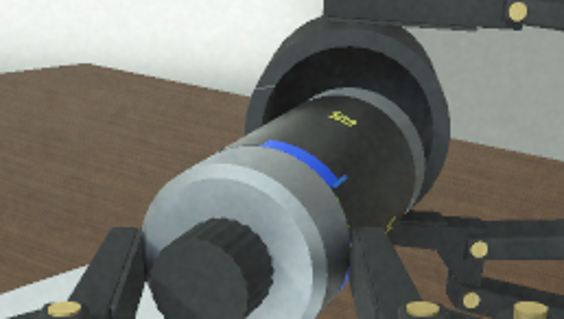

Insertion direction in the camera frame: [0.11, -0.34, 0.93]
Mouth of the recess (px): [346, 133]
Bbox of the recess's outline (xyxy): [261, 46, 433, 215]
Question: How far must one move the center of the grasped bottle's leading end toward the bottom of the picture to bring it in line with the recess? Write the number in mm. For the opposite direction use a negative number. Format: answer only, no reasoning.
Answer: -4.5
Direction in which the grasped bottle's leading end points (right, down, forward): [0.37, -0.33, 0.87]
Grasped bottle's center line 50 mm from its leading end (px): [283, 218]
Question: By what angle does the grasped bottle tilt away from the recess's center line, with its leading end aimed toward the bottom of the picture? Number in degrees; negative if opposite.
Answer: -1
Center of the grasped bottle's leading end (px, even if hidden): [353, 160]
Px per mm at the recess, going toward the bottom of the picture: 3.9
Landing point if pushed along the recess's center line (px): [353, 150]
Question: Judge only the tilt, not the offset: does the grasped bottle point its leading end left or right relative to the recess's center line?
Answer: Right
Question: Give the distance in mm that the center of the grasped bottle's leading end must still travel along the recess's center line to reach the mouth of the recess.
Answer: Hard to tell when looking along the axis: roughly 6 to 33 mm. A side view would help.
